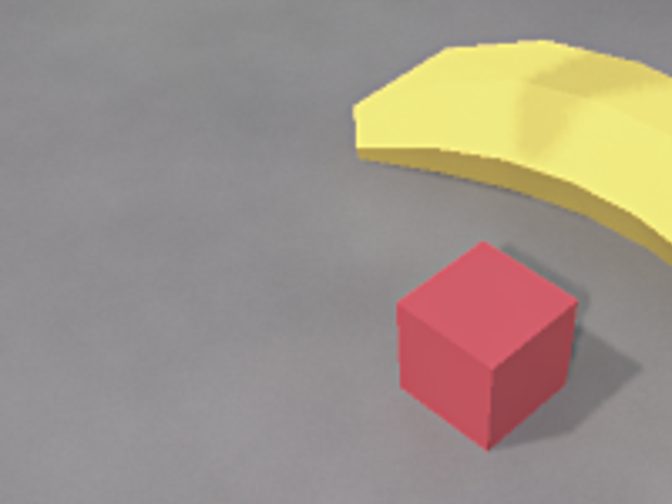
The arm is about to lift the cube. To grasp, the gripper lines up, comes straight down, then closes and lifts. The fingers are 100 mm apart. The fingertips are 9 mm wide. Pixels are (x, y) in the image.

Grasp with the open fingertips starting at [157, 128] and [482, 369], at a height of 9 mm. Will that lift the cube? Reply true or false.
false
